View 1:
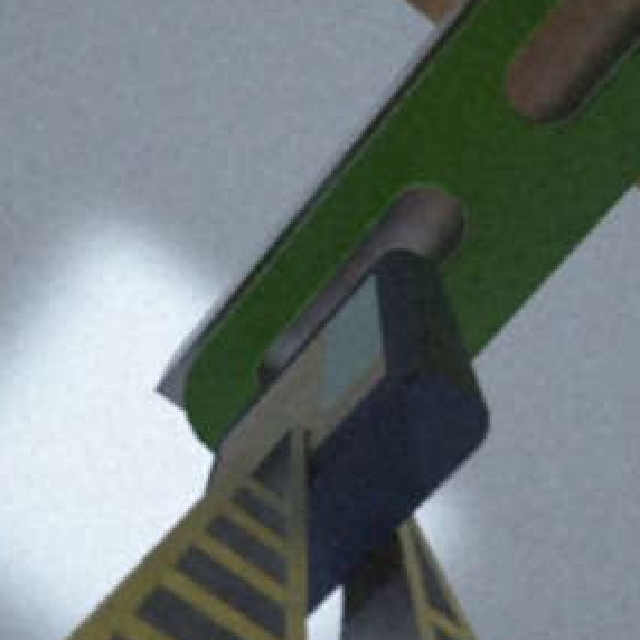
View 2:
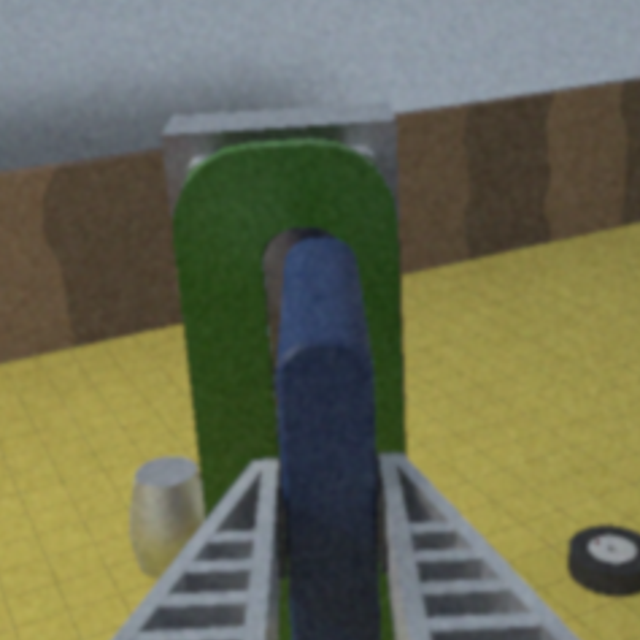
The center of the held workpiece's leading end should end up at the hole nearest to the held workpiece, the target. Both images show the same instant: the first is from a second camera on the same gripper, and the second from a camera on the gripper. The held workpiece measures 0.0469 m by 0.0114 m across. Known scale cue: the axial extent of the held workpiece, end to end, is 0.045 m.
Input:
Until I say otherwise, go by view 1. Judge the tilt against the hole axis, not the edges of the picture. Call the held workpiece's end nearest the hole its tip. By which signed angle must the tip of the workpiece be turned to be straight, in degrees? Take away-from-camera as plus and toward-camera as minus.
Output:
+2°
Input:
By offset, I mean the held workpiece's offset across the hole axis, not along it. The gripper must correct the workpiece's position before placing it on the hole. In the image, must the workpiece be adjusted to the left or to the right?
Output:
To the right
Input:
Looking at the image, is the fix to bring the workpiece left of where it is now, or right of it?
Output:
The fix is to bring it right.
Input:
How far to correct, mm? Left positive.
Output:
-5 mm
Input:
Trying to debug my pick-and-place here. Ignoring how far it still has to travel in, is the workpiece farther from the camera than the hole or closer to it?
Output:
Farther
